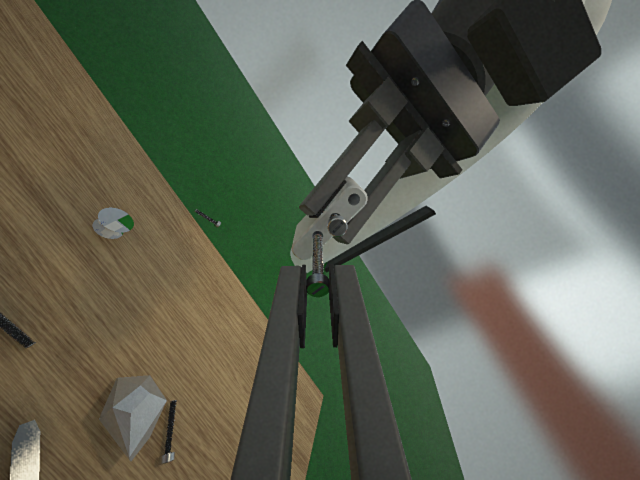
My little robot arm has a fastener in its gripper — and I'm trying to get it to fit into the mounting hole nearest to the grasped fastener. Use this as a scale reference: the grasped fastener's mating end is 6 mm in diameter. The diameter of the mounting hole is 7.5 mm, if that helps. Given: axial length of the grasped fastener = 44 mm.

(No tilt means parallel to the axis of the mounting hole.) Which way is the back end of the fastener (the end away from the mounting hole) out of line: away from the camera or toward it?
Away from the camera

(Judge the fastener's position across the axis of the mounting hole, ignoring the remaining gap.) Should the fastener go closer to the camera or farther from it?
Farther

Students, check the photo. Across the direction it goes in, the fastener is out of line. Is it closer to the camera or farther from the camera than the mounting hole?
Closer
